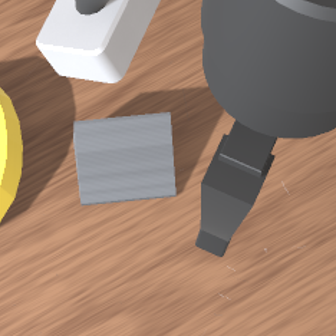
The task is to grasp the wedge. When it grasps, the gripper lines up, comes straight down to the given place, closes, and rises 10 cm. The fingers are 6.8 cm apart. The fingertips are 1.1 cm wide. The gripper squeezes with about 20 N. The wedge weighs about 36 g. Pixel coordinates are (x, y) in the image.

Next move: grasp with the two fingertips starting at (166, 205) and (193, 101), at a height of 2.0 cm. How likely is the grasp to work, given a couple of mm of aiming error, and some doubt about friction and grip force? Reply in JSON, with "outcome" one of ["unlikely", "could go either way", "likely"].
{"outcome": "unlikely"}
